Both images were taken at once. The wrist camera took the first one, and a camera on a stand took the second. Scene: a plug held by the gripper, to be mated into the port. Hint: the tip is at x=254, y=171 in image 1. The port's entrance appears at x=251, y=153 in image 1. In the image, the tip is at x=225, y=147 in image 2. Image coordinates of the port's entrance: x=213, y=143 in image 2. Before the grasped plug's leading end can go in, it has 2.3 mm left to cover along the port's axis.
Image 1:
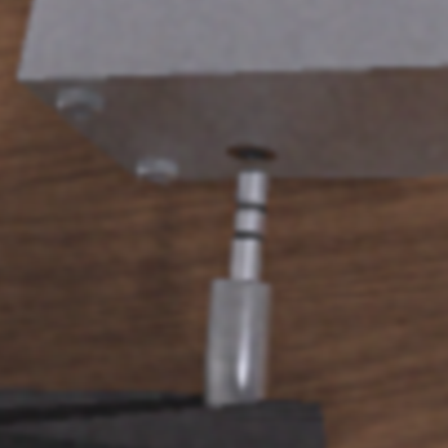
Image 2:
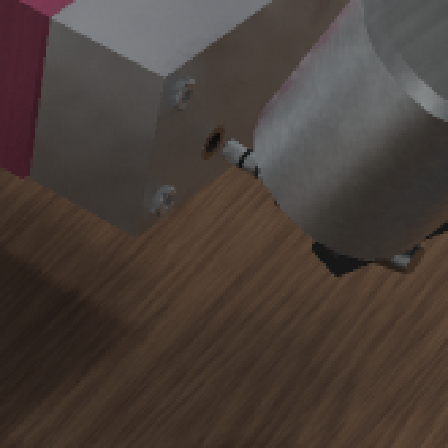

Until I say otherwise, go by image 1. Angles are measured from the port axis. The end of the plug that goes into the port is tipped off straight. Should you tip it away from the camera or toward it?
away

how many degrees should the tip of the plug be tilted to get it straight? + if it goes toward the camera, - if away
-3°

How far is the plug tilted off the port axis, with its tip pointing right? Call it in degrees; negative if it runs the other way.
0
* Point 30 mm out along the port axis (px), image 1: x=233, y=401
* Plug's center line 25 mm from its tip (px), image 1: x=238, y=379
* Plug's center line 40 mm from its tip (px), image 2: x=407, y=256
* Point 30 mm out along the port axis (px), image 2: x=351, y=217
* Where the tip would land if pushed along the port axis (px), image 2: x=215, y=141
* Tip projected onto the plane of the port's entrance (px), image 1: x=256, y=153
